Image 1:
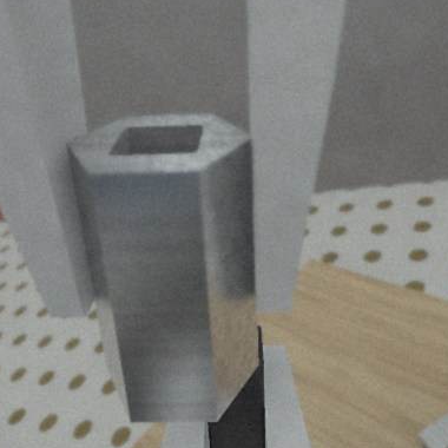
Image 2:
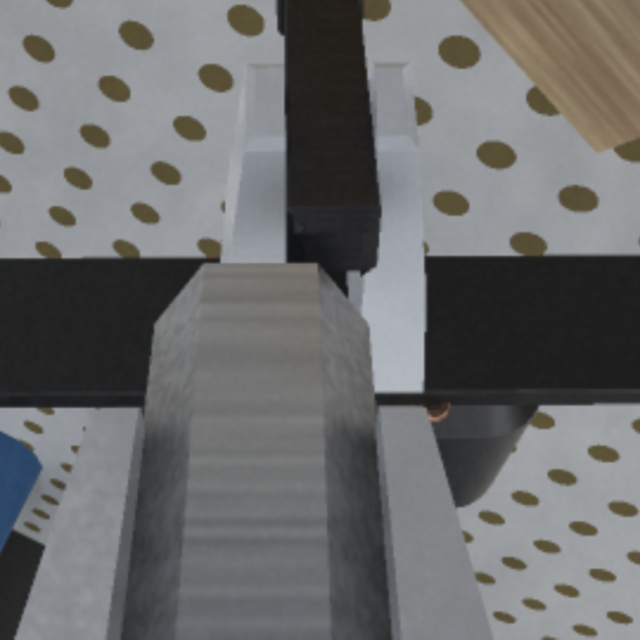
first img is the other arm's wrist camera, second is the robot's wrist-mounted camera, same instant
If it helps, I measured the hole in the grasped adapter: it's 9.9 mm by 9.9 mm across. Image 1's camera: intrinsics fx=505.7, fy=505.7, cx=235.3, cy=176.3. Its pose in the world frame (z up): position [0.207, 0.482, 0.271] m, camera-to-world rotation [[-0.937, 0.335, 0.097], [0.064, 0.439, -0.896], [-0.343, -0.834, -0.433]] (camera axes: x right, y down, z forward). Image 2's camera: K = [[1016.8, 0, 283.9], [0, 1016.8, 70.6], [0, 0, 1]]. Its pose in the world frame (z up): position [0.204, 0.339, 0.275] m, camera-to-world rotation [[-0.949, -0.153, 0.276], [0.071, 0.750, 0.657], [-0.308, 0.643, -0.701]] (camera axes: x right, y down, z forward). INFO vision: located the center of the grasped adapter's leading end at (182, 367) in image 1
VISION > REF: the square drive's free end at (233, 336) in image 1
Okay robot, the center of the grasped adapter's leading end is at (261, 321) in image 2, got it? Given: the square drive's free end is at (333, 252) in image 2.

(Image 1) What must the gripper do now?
Move the grasped adapter 8 mm right and 8 mm away from the camera. Then guide it straight on.
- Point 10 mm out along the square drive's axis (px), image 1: (230, 285)
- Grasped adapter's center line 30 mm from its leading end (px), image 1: (162, 179)
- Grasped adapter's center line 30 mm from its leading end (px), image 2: (256, 627)
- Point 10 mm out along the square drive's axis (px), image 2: (337, 335)
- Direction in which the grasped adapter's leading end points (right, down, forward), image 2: [0.00, -0.63, 0.78]
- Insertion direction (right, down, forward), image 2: [0.00, -0.63, 0.78]
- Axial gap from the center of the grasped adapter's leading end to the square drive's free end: 2 mm
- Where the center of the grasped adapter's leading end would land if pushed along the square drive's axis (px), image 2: (262, 306)
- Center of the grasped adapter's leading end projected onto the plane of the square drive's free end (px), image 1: (183, 378)
